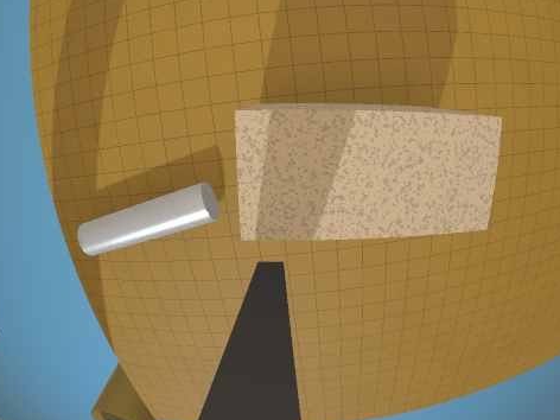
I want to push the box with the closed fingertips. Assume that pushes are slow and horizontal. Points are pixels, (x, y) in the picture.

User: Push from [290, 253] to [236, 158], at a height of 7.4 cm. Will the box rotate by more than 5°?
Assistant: Yes.
